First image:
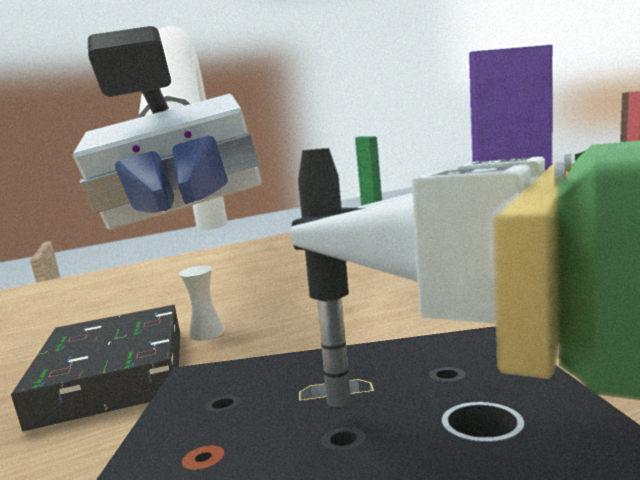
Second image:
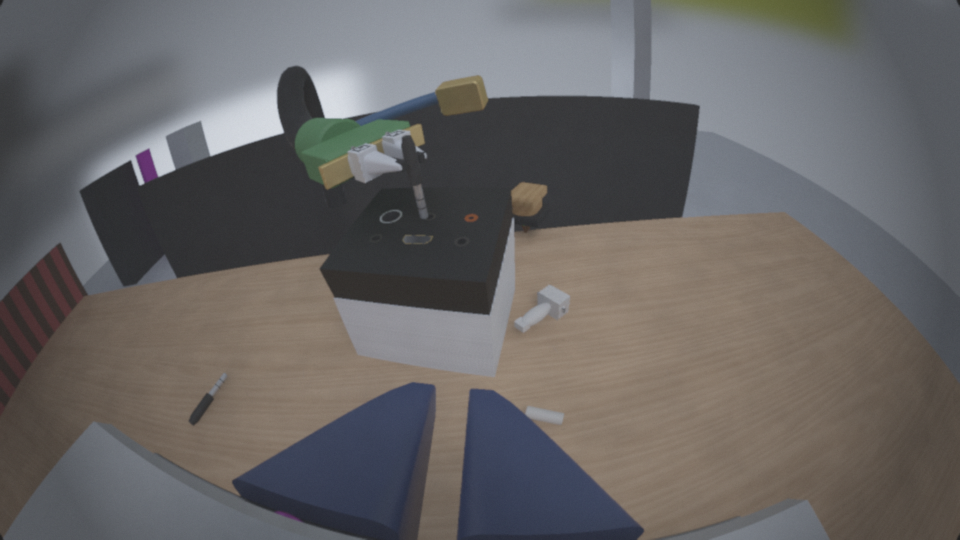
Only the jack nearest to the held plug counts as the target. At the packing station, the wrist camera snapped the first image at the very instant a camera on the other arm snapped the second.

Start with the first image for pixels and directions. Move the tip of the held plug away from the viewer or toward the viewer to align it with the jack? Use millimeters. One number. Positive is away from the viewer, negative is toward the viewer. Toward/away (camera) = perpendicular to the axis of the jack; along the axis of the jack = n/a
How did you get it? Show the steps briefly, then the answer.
The first image: tip at (339, 404), jack at (343, 438)
The second image: tip at (424, 217), jack at (429, 216)
Let g be the gap along the axis, d the offset away from the first image's camera, and s the offset to the right in the first image
s ≈ 0.0 mm
In the first image it looks 8.4 mm out along the axis: 0.88 g + 0.48 d = 8.4
In the second image it looks 0.4 mm out along the axis: 0.85 g - 0.47 d + 0.24 s = 0.4
Solving: g = 5.0 mm, d = 8.3 mm
Answer: -8.3
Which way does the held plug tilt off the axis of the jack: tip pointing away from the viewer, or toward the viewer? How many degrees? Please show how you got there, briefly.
If it were straight, the held plug would be seen about 65° from end-on
It's seen about 62° from end-on
Its back end leans 65 - 62 = 3° toward the viewer, so its tip points away from the viewer
Answer: away, 3°
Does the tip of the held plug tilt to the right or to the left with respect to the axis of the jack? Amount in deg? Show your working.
Tip at (339, 404)
50 mm back along its center line: (321, 215)
If it were straight, that would be at (316, 215)
The difference has a component of 5.4 px to the right
At about 4.03 px/mm, that's 5.4 / 4.03 = 1.3 mm
Its back end leans asin(1.3 / 50) = 1° that way, so its tip points to the left
Answer: left, 1°
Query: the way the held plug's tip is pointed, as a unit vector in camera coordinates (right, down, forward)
[0.09, 0.98, 0.17]
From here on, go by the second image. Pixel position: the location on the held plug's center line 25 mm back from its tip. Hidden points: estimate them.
(417, 188)
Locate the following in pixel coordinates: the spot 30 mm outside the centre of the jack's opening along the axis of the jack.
(421, 184)
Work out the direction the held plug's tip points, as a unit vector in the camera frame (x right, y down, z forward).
[0.11, 0.77, 0.63]
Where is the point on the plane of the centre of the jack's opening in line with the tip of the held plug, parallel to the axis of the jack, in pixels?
(425, 222)
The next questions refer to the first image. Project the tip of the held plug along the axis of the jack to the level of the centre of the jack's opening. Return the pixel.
(341, 422)
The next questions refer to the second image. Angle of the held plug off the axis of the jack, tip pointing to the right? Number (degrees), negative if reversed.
0
